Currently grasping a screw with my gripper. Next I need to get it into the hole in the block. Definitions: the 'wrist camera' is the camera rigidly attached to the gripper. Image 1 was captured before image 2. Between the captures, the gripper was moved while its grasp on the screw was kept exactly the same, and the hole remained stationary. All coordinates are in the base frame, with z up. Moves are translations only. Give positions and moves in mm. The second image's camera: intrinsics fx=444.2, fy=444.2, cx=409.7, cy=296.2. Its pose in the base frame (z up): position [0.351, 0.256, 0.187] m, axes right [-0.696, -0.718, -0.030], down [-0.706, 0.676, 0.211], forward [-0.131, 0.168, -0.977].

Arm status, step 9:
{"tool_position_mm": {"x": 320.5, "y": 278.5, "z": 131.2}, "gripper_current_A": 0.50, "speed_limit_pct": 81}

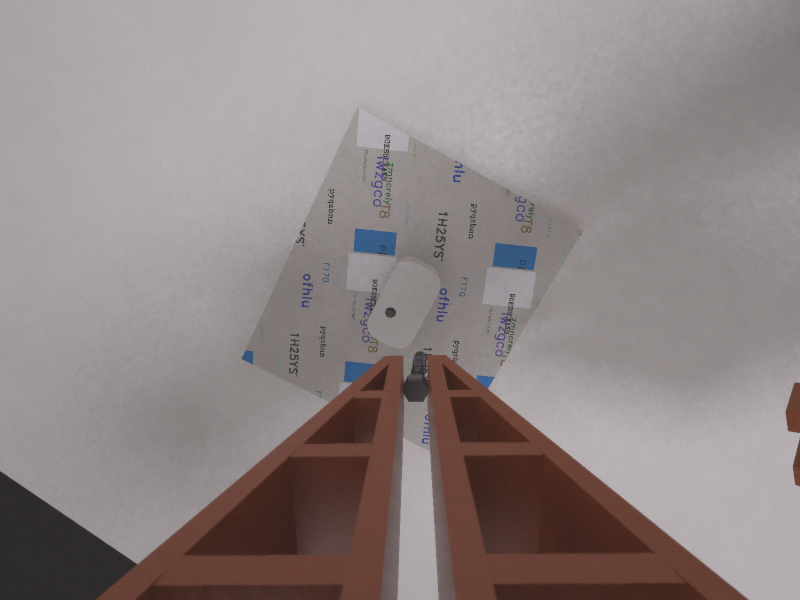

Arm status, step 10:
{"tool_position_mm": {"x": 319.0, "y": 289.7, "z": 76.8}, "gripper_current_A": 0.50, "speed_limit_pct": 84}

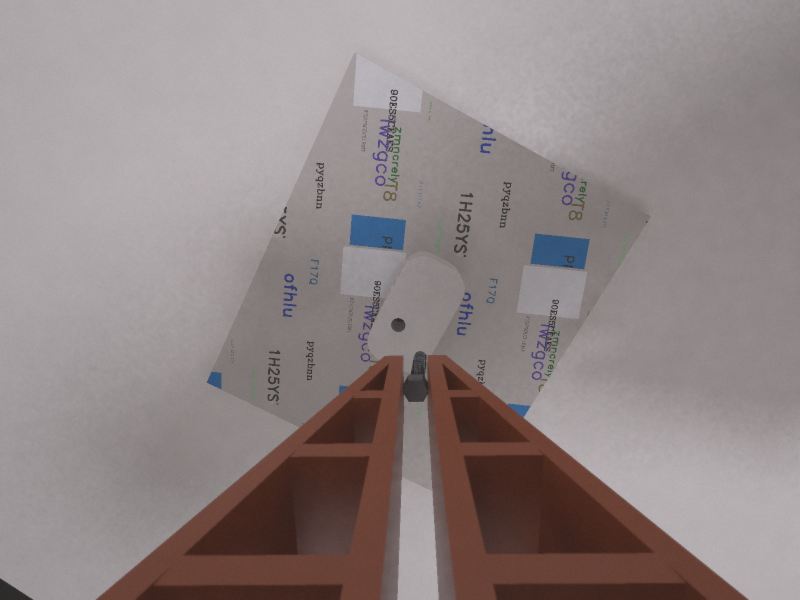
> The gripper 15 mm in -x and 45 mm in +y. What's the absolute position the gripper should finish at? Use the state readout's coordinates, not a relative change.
{"x": 304.0, "y": 334.7, "z": 76.8}
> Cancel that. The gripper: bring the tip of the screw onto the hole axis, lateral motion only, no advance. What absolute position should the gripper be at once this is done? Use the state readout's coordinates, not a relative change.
{"x": 324.9, "y": 296.1, "z": 76.8}
